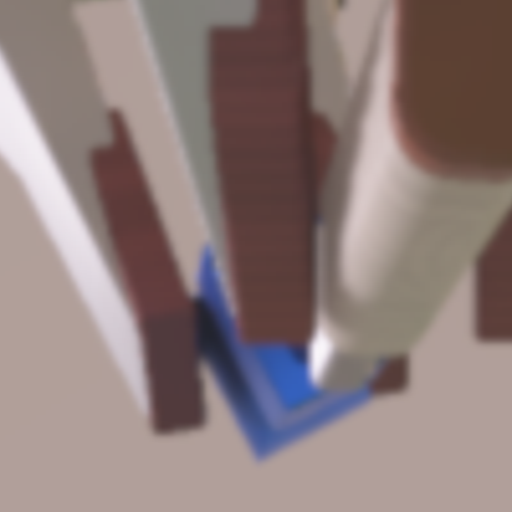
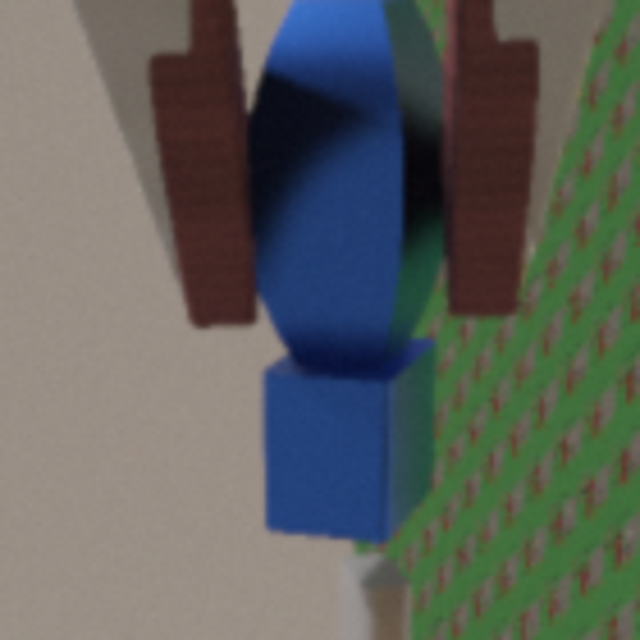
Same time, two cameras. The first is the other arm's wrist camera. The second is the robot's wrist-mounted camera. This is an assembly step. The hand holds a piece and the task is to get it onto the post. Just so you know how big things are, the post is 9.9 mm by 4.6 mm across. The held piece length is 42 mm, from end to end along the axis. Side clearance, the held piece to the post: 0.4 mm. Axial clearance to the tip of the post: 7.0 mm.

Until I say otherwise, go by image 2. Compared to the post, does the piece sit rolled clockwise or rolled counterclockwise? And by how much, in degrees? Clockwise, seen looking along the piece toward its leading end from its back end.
31° clockwise
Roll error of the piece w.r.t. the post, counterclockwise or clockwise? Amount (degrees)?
31° clockwise
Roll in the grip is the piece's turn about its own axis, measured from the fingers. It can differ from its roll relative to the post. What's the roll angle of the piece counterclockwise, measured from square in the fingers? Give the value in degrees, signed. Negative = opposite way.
-17
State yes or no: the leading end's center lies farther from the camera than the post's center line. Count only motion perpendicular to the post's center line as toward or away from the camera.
no
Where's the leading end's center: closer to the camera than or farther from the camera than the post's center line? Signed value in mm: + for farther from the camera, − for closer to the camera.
-4.6
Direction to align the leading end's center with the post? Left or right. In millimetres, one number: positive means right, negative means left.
2.3
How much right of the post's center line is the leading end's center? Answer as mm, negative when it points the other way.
-2.3
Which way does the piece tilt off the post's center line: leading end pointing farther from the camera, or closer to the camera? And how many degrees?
2° farther
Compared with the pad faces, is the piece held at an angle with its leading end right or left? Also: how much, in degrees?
3° left
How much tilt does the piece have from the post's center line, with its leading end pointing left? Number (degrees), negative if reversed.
0
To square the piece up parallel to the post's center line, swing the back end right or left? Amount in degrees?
0°
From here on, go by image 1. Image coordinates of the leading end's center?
(297, 302)
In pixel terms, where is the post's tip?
(340, 333)
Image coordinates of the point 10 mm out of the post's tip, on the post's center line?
(330, 356)
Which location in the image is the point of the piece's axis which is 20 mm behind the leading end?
(279, 341)
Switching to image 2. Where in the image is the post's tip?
(375, 570)
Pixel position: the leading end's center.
(351, 510)
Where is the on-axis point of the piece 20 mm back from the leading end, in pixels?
(352, 280)
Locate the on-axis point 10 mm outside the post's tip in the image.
(377, 464)
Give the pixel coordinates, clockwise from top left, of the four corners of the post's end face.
(338, 556), (385, 553), (414, 585), (365, 589)
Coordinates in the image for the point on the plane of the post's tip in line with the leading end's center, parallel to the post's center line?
(350, 586)
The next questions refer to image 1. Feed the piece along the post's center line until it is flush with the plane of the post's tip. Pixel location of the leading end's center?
(303, 284)
